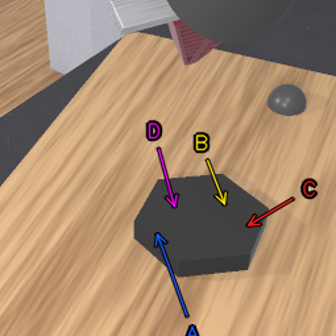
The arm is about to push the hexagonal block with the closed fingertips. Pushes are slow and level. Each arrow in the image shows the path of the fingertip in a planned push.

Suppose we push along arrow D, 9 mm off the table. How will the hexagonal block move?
It slides, and turns counterclockwise by about 20° (seen from above).
